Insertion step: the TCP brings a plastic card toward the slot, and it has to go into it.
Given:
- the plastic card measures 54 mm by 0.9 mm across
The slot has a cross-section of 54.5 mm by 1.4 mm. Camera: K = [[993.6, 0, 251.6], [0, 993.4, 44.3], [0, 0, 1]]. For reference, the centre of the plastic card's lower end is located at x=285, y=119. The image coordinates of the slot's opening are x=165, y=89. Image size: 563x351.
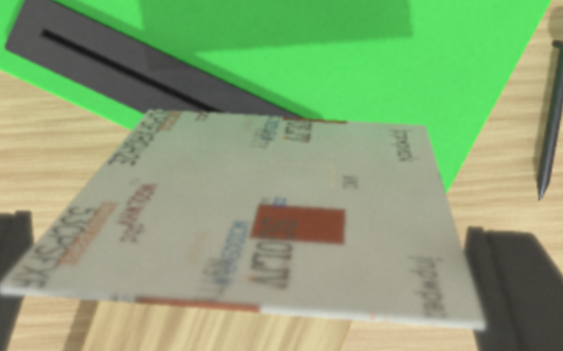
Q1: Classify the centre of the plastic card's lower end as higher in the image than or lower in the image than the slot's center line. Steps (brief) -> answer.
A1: Tip at x=285, y=119, slot at x=165, y=89
Gap along the axis ≈ 8.4 mm
Pushed straight in, it lands at x=284, y=108
Its miss has a component of 18.4 px down in the image
Scale that way ≈ 4.78 px/mm
Offset = 18.4 / 4.78 = 3.8 mm
Answer: lower
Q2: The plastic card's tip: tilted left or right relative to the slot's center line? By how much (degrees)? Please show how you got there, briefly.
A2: Tip at x=285, y=119
50 mm back along its center line: x=263, y=202
If it were straight, that would be at x=293, y=208
The difference has a component of 30.1 px left
At about 6.85 px/mm, that's 30.1 / 6.85 = 4.4 mm
Its rear end leans asin(4.4 / 50) = 5° that way, so its tip points right
Answer: right, 5 deg
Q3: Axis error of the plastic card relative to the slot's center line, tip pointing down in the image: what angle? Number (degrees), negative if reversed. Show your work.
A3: Tip at x=285, y=119
50 mm back along its center line: x=263, y=202
If it were straight, that would be at x=293, y=208
The difference has a component of 5.3 px up in the image
At about 6.52 px/mm, that's 5.3 / 6.52 = 0.8 mm
Its rear end leans asin(0.8 / 50) = 1° that way, so its tip points down in the image
Answer: 1
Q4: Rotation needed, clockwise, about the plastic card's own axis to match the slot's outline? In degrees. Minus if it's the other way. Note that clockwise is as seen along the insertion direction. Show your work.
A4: Across its tip, its midline runs from x=156, y=111 to x=418, y=126
Matched to the slot, that would run from x=168, y=61 to x=403, y=177
So it's rolled about 24° counterclockwise
Answer: 24
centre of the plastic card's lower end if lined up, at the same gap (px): x=161, y=99
